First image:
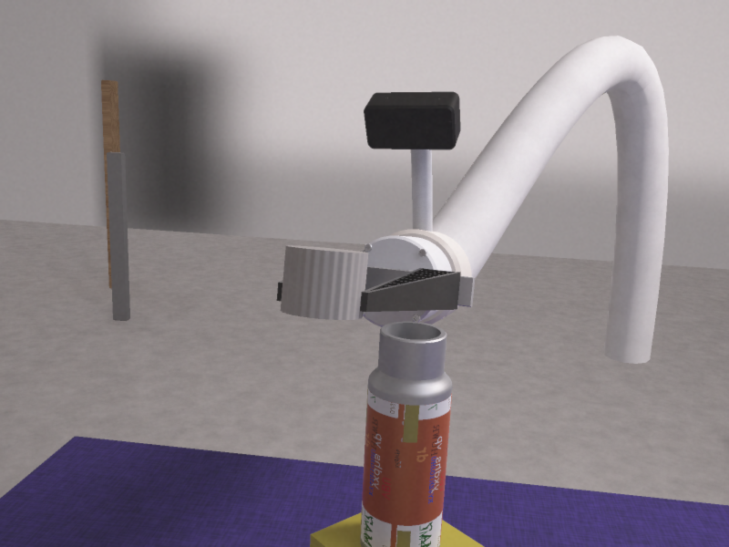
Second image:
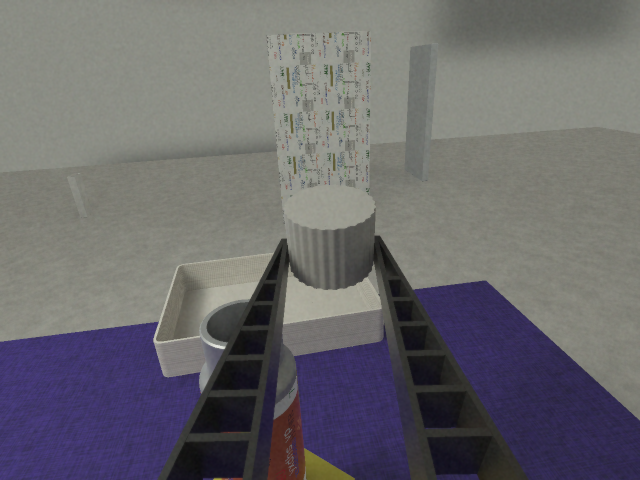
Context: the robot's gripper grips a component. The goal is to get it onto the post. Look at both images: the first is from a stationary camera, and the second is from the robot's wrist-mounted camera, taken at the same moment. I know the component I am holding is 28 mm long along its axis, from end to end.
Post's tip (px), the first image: (413, 330)
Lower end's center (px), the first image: (321, 313)
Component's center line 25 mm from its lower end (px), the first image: (326, 256)
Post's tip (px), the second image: (240, 320)
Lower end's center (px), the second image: (331, 262)
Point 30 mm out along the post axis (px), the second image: (228, 250)
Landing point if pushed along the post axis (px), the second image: (332, 283)
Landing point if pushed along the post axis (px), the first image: (320, 336)
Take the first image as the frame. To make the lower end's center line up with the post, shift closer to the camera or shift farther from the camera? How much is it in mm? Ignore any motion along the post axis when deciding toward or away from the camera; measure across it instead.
Farther, 14.7 mm
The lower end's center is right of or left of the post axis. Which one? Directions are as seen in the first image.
Left
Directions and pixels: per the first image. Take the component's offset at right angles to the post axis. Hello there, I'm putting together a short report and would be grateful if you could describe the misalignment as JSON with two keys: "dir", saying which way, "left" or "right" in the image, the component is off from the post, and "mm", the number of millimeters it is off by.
{"dir": "left", "mm": 41.3}
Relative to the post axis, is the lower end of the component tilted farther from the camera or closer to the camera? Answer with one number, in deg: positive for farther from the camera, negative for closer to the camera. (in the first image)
-9
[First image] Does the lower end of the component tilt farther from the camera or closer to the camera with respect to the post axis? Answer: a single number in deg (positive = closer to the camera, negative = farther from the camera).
9
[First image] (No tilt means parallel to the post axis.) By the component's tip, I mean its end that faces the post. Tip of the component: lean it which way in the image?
Right
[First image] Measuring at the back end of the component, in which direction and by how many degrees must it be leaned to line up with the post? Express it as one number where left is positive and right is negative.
+2°
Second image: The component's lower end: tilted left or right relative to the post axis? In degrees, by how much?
Right, 1°
